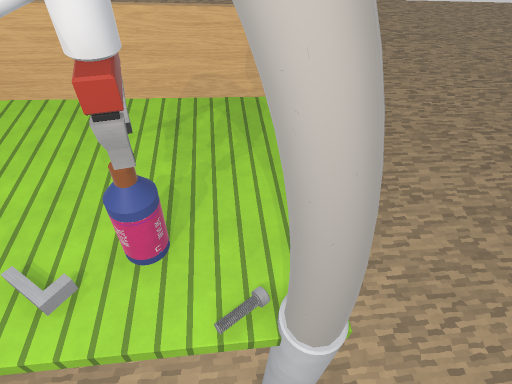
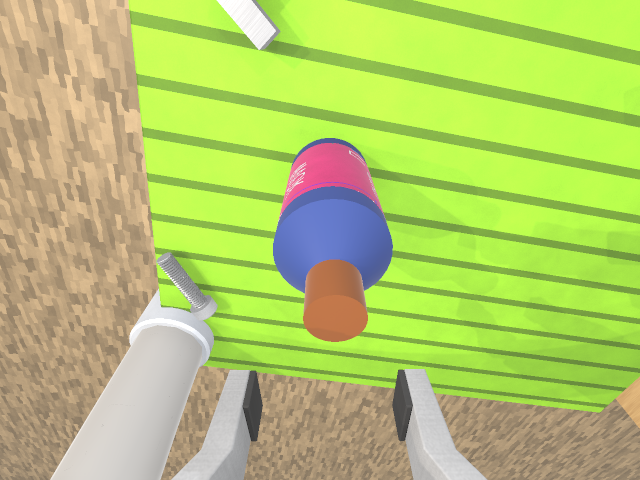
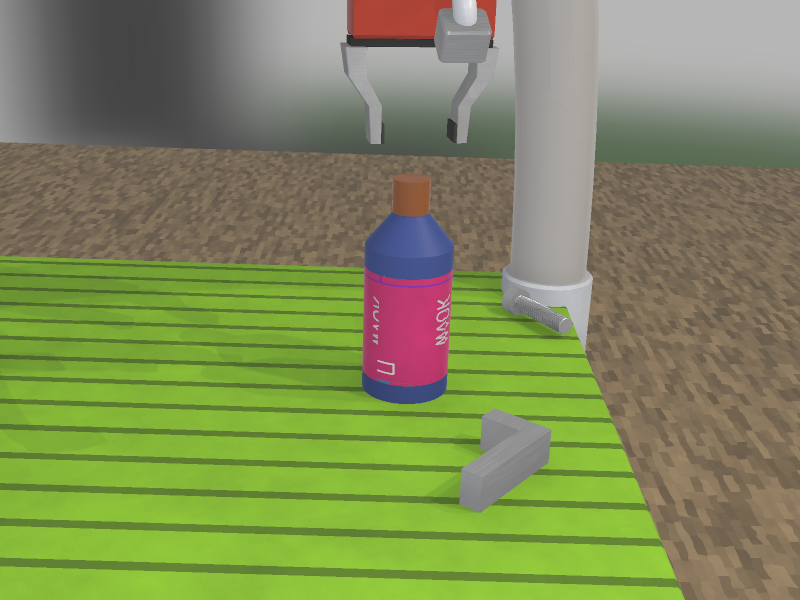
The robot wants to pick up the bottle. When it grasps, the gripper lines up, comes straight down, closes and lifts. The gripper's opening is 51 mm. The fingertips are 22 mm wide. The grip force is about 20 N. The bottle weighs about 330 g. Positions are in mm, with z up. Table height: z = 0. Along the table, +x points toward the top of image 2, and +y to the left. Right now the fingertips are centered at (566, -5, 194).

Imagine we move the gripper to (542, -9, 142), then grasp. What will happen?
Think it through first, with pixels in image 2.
Open fingertips: (286, 328) and (378, 328)
Their height above the table: 142 mm
Way in: clear.
Between the pads: nothing. They close 8 mm to the side of it.
Answer: The fingers miss it, and close on air.

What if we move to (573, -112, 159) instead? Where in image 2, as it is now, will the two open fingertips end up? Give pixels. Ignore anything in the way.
(503, 312) and (616, 311)

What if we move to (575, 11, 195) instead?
(211, 376) and (352, 375)

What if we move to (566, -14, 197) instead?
(281, 397) and (419, 396)

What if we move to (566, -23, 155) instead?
(309, 315) and (416, 314)
